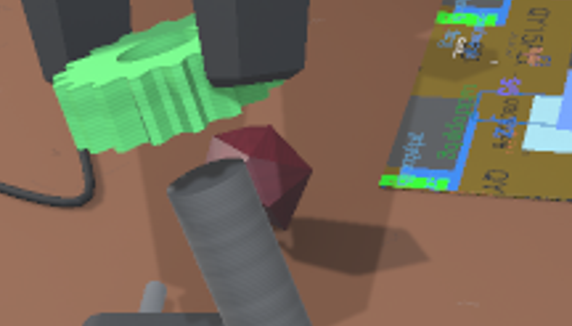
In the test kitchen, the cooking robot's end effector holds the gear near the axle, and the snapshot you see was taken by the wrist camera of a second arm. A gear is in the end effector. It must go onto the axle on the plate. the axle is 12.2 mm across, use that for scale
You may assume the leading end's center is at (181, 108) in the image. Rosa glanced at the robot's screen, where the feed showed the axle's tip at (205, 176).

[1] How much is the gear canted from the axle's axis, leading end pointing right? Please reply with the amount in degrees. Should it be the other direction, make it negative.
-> -3

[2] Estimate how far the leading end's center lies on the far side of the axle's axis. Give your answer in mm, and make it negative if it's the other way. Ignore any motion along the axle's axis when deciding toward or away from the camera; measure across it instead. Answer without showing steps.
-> -0.3

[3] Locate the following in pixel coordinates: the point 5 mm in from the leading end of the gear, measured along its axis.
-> (169, 75)

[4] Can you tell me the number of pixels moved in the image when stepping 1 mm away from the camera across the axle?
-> 2.0

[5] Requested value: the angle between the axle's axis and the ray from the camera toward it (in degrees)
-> 73

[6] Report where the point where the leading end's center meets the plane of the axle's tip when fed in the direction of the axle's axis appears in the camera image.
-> (209, 175)

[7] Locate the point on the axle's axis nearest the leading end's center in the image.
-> (176, 109)

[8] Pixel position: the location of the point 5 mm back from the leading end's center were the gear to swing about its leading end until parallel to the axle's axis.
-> (167, 76)

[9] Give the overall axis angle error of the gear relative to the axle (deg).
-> 3
